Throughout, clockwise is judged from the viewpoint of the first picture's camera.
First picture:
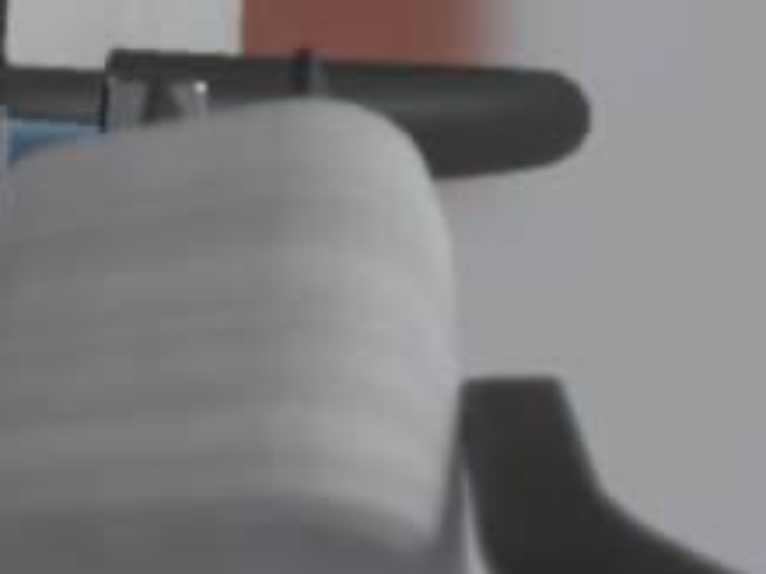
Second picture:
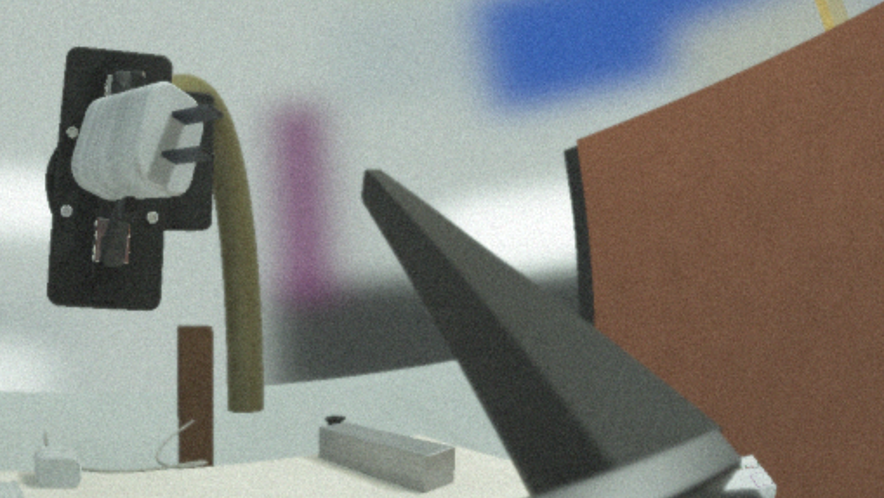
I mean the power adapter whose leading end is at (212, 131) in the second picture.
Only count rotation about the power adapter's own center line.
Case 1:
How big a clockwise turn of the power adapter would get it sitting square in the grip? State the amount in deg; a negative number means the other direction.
14

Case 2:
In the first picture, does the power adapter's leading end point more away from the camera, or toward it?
Away

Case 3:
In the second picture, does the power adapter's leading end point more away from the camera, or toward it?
Toward
